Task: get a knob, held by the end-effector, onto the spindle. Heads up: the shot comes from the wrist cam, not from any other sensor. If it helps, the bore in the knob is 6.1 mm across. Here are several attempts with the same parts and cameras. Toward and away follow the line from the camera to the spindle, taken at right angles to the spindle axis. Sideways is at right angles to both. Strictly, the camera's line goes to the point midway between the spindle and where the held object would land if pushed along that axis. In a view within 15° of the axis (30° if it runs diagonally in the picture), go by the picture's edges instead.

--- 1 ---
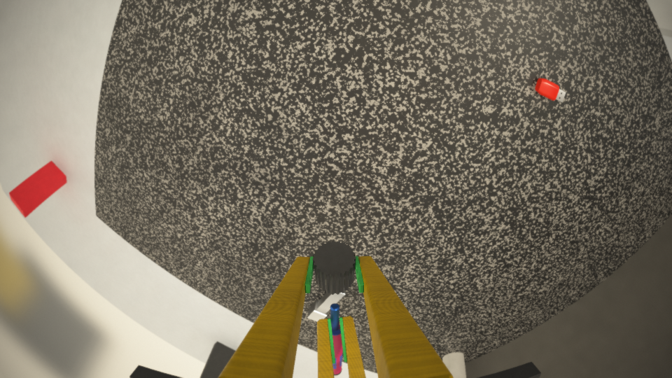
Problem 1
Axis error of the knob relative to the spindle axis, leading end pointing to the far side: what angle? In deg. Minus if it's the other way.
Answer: 6
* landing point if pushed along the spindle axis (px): [334, 306]

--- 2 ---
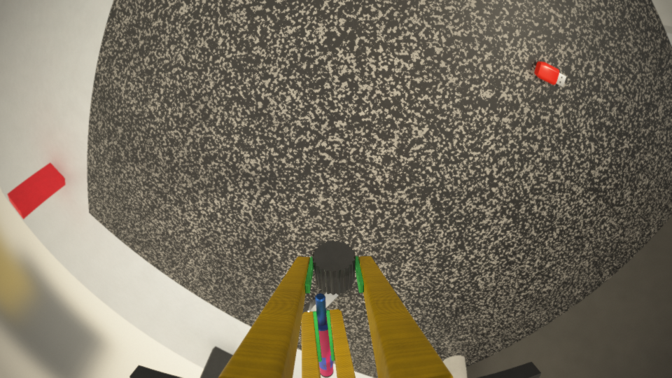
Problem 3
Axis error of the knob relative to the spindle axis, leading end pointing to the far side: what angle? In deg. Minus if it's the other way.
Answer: 1
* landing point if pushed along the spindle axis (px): [335, 290]

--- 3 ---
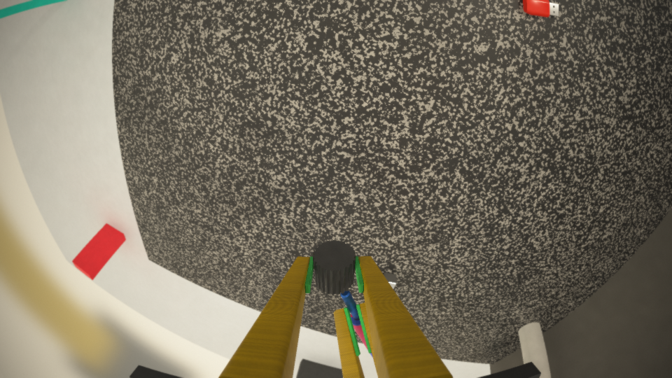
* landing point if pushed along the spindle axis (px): [342, 293]

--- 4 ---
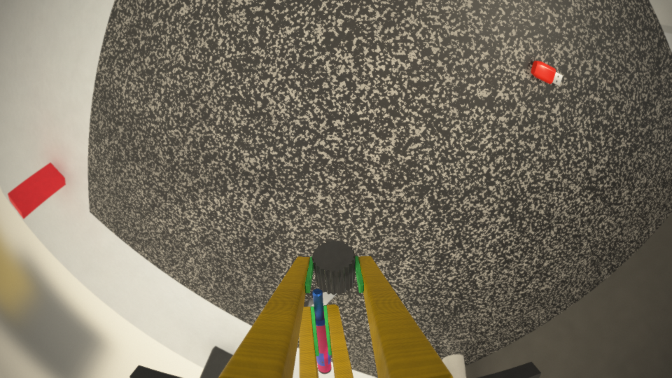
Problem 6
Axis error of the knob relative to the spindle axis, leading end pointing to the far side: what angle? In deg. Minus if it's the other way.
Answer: 1
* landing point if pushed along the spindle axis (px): [335, 291]

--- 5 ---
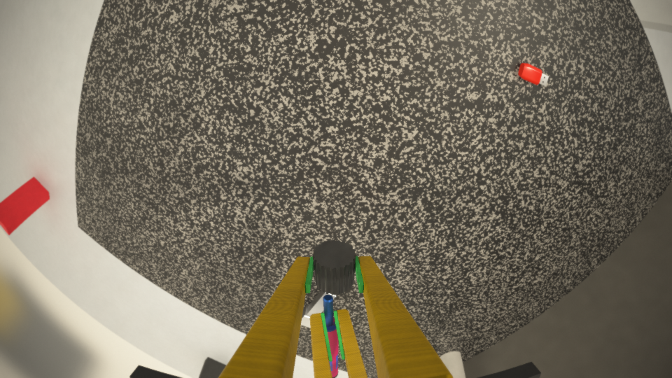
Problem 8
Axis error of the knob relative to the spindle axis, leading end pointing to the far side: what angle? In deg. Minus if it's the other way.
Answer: -3
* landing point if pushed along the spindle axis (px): [334, 296]

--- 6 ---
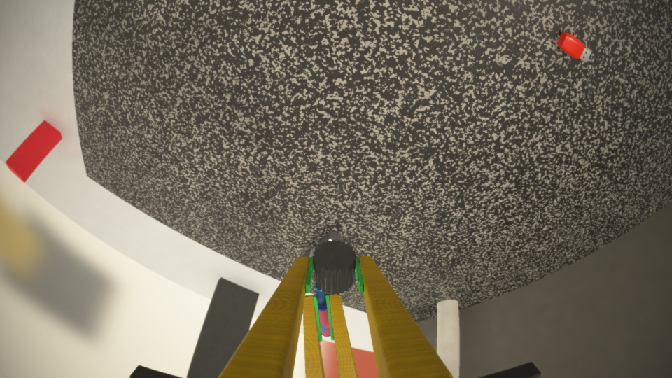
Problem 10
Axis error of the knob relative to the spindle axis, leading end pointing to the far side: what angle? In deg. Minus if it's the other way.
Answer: -16
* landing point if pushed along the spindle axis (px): [334, 287]
